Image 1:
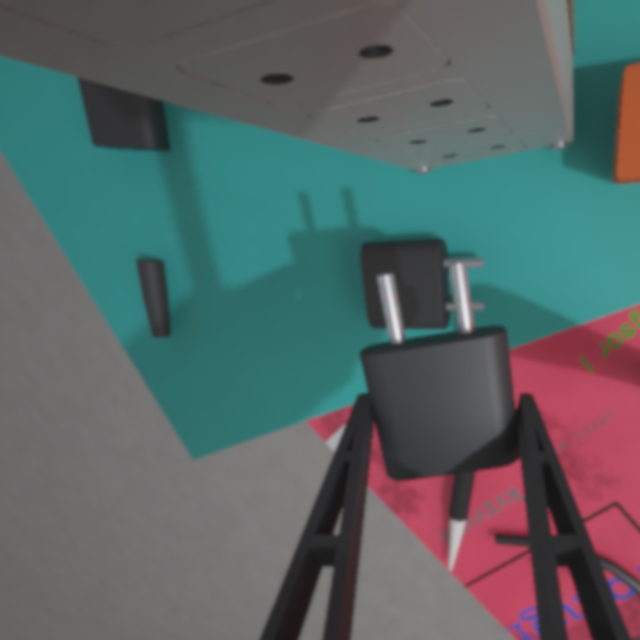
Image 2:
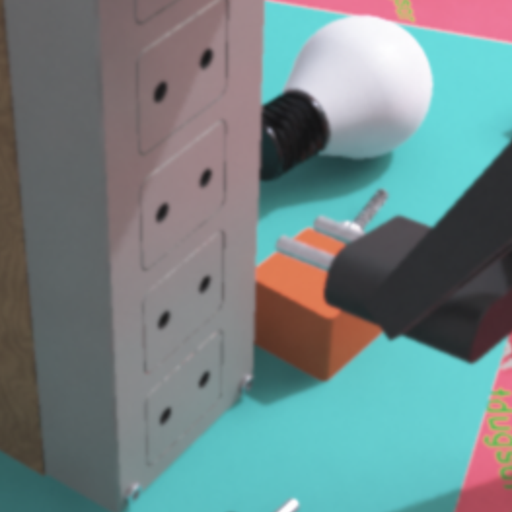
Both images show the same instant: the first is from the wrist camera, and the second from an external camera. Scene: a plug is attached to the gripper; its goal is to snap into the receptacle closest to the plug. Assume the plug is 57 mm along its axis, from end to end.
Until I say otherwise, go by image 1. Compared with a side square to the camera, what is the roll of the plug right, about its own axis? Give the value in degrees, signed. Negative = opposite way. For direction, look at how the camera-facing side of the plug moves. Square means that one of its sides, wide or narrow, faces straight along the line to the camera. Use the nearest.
-3
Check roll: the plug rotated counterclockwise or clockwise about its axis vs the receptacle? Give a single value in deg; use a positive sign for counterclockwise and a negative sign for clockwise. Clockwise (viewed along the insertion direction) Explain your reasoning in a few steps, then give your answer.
Across its leading end, its midline runs from (376, 275) to (464, 260)
Matched to the receptacle, that would run from (380, 274) to (463, 261)
So it's rolled about 16° clockwise
Answer: -16
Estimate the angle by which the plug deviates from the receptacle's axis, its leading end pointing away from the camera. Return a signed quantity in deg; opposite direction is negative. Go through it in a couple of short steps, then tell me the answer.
If it were straight, the plug would be seen about 93° from end-on
It's seen about 91° from end-on
Its rear end leans 93 - 91 = 2° closer to the camera, so its leading end points farther from the camera
Answer: 2
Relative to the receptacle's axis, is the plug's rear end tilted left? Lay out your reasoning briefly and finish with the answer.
Leading end at (420, 268)
50 mm back along its center line: (449, 442)
If it were straight, that would be at (444, 441)
The difference has a component of 5.6 px right
At about 3.34 px/mm, that's 5.6 / 3.34 = 1.7 mm
Its rear end leans asin(1.7 / 50) = 2° that way, so its leading end points left
Answer: no
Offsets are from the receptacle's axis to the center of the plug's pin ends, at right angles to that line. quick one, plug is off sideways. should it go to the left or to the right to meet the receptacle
to the right
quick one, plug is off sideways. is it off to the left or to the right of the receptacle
to the left
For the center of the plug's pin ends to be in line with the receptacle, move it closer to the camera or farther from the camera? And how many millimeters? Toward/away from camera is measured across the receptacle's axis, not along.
3.6 mm farther
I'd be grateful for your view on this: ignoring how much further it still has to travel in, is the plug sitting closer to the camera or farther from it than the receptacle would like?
closer
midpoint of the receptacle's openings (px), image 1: (403, 111)
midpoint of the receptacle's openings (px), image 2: (184, 195)
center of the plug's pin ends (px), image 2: (298, 233)
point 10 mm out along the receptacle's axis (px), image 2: (215, 209)
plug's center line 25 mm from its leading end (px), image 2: (386, 267)
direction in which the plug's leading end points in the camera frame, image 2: [-0.82, -0.34, 0.47]
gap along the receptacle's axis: 35.4 mm
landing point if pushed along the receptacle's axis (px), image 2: (184, 183)
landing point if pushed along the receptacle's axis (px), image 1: (398, 108)
